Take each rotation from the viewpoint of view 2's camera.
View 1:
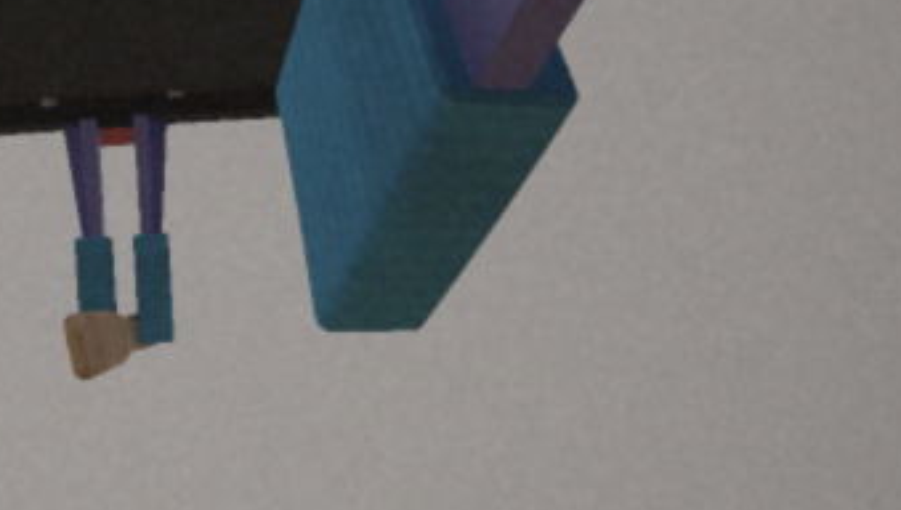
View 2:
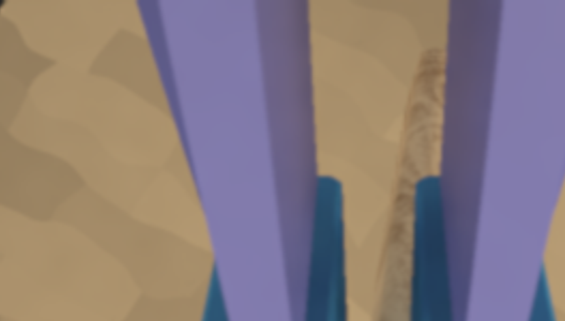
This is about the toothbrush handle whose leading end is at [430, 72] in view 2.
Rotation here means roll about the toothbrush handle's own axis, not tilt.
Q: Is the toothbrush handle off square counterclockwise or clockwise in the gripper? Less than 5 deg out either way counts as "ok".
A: clockwise
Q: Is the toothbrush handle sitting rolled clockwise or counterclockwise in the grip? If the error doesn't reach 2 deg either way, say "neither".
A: clockwise
